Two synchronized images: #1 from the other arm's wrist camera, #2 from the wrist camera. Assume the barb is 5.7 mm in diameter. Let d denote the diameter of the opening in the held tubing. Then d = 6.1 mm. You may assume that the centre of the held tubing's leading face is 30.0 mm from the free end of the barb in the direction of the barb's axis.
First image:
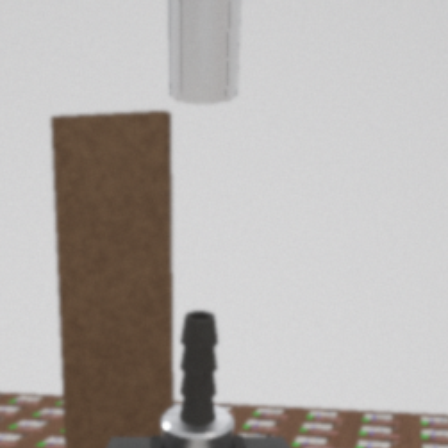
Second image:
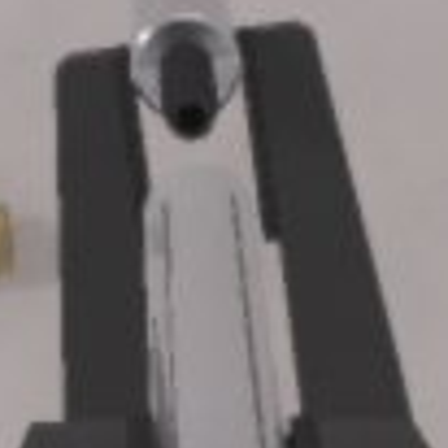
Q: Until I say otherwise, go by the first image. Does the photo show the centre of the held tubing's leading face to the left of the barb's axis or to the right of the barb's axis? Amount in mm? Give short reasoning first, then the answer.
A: Leading end at (203,94), barb at (199,316)
Gap along the axis ≈ 30.0 mm
Pushed straight on, it lands at (199,312)
Its miss has a component of 0.9 px to the left
Scale that way ≈ 6.81 px/mm
Offset = 0.9 / 6.81 = 0.1 mm
Final answer: 0.1 mm left

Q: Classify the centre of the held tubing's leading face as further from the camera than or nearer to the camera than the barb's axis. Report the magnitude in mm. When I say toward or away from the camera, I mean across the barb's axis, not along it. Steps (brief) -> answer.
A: The first image: leading end at (203,94), barb at (199,316)
The second image: leading end at (199,211), barb at (191,118)
Let g be the gap along the axis, d the offset away from the first image's camera, and s the offset to the right in the first image
s ≈ -0.1 mm
In the first image it looks 28.4 mm out along the axis: 0.93 g + 0.37 d = 28.4
In the second image it looks 7.4 mm out along the axis: 0.3 g - 0.95 d + 0.02 s = 7.4
Solving: g = 29.9 mm, d = 1.6 mm
Final answer: 1.6 mm further

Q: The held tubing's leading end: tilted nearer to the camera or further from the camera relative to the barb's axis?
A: further

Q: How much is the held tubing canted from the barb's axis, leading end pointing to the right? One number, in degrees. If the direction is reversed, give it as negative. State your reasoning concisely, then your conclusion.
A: Leading end at (203,94)
10 mm back along its center line: (204,9)
If it were straight, that would be at (205,7)
The difference has a component of 0.5 px to the left
At about 8.17 px/mm, that's 0.5 / 8.17 = 0.1 mm
Its tail end leans asin(0.1 / 10) = 1° that way, so its leading end points to the right
Final answer: 1

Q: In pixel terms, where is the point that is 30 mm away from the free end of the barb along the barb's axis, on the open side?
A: (204,96)

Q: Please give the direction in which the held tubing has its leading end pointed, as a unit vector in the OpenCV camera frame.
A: [0.01, 0.79, 0.62]

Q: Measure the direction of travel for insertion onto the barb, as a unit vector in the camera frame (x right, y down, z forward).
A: [0.00, 0.87, 0.50]

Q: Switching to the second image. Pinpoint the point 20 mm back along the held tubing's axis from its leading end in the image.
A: (211,344)

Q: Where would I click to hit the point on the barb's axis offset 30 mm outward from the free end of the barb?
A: (202,229)

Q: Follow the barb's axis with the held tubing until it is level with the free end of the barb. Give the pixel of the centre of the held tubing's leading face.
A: (188,102)

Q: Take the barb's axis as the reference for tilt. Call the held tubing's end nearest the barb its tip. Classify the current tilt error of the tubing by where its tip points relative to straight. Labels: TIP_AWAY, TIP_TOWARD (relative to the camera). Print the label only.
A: TIP_TOWARD

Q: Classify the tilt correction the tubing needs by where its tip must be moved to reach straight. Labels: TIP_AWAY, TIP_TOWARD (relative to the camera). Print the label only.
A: TIP_AWAY

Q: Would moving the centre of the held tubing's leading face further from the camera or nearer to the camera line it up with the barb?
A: further

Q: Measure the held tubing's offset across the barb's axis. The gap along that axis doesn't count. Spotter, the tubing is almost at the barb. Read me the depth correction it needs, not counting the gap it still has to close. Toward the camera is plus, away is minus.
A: -1.5 mm
